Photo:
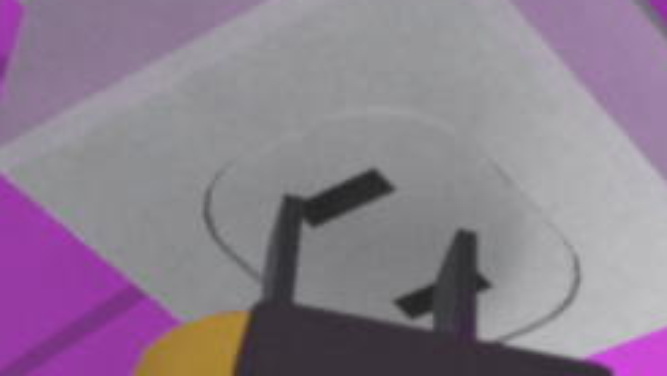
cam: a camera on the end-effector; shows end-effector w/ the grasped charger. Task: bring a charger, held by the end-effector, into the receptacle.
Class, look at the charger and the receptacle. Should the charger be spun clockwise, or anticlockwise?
clockwise
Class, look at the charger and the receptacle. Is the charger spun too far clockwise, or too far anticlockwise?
anticlockwise
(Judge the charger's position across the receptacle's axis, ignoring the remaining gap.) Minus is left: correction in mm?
1.7 mm
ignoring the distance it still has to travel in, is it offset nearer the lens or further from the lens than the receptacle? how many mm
nearer the lens, 2.6 mm
